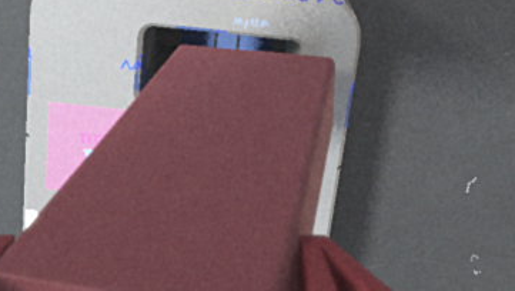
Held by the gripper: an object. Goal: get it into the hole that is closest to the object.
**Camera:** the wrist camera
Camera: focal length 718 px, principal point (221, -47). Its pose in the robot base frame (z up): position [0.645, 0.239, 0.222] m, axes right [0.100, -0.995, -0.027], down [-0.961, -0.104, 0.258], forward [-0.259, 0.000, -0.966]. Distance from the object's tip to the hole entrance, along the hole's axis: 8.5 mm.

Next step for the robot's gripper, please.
Swing the object's back end 12° to the right and 2° further from the camera, pivoting on its tip. Turn it 6° clockwise, as seen from its back end. Move the object 8.7 mm to the left. Then push it straight in.
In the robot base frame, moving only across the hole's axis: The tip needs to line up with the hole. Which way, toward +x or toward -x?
-x
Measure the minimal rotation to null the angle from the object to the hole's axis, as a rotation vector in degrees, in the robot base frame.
[12, -1, 0]
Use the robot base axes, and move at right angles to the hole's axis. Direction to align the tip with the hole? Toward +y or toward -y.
+y
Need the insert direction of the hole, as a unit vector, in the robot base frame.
[0.00, 0.00, -1.00]
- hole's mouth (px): (219, 72)
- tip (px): (254, 87)
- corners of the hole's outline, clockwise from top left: (143, 26), (303, 43), (293, 117), (137, 101)
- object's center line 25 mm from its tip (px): (231, 134)
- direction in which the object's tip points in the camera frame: [0.23, -0.21, 0.95]
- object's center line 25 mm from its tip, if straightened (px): (256, 139)
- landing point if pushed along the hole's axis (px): (253, 72)
